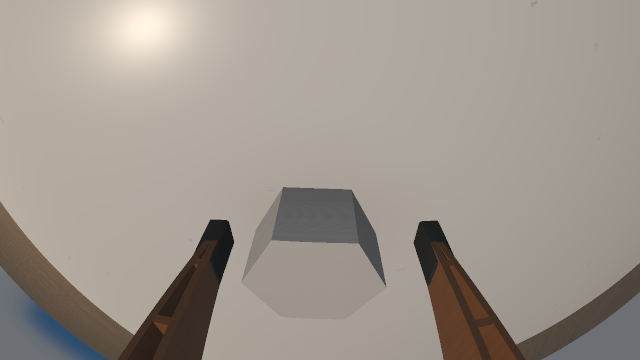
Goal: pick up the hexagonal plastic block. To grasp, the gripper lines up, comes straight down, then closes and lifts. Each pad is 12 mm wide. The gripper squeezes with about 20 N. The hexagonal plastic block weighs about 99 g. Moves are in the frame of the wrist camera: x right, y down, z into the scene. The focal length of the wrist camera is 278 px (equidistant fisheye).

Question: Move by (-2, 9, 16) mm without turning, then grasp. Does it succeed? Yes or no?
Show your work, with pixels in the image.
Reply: Open fingertips: (237, 243) and (400, 245)
Their height above the table: 15 mm
Way in: clear.
The fingers overlap it by 23 mm from their tips.
Width at the pads: 66 mm
Once gripped, the pads press on it head-on.
Weight: about 99 g
Center of mass: (314, 257), 4 mm horizontally from the middle of where it's gripped
The pads can hold that.
Answer: Yes
